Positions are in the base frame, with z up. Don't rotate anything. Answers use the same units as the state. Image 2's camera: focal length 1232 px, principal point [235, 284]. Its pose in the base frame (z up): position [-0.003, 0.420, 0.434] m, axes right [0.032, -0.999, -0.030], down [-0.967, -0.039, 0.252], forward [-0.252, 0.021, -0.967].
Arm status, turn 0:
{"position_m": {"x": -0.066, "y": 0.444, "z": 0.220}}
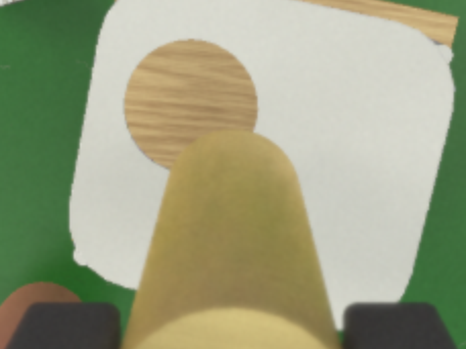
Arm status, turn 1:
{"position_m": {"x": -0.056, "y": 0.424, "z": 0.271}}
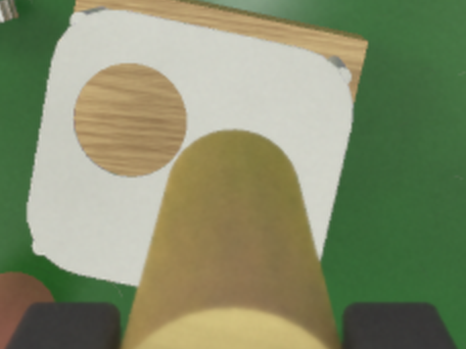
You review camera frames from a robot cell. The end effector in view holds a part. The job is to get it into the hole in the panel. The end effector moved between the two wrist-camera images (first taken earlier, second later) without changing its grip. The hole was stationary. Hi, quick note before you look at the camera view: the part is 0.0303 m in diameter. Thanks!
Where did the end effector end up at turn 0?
{"x": -0.066, "y": 0.444, "z": 0.220}

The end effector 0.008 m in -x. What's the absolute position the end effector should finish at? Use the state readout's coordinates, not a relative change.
{"x": -0.064, "y": 0.424, "z": 0.271}
